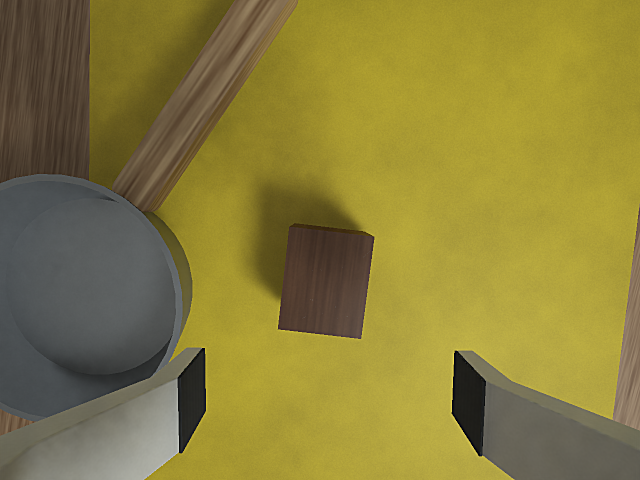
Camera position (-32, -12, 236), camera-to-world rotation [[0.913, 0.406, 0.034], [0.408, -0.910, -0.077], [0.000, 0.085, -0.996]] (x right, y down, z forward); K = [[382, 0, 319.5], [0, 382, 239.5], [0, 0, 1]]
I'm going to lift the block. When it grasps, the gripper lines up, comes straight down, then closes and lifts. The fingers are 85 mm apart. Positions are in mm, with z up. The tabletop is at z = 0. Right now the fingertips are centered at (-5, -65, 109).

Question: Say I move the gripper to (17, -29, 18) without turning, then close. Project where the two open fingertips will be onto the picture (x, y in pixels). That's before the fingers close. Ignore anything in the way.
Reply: (312, 268) and (459, 270)

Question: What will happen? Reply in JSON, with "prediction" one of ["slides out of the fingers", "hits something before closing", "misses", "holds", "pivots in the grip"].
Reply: {"prediction": "hits something before closing"}
